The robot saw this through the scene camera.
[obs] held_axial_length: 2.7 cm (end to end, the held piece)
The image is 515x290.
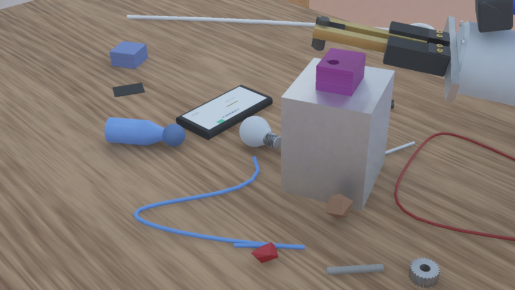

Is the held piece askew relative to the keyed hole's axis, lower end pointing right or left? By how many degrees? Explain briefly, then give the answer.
Lower end at [318, 48]
20 mm back along its center line: [322, 26]
If it were straight, that would be at [319, 25]
The difference has a component of 3.5 px right
At about 1.24 px/mm, that's 3.5 / 1.24 = 2.8 mm
Its rear end leans asin(2.8 / 20) = 8° that way, so its lower end points left
Answer: Left, 8 degrees
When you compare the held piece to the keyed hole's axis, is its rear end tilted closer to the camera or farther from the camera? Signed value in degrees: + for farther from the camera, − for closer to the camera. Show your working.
Lower end at [318, 48]
20 mm back along its center line: [322, 26]
If it were straight, that would be at [319, 25]
The difference has a component of 0.4 px closer to the camera
At about 0.47 px/mm, that's 0.4 / 0.47 = 0.9 mm
Its rear end leans asin(0.9 / 20) = 3° that way, so its lower end points farther from the camera
Answer: -3
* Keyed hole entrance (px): [333, 62]
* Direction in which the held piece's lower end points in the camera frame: [-0.12, 0.80, 0.59]
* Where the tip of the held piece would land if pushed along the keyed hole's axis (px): [318, 60]
